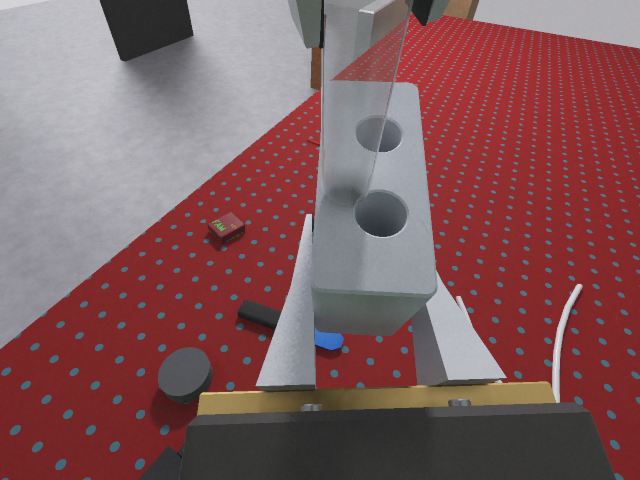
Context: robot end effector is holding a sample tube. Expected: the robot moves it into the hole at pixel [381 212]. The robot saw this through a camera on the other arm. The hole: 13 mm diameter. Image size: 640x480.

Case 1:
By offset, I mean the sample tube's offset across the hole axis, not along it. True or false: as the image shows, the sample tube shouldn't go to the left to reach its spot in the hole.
True
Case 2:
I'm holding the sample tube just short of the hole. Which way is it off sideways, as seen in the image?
Left.
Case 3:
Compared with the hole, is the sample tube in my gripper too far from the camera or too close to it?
It's too far from the camera.
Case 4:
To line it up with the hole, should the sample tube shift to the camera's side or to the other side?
the camera's side
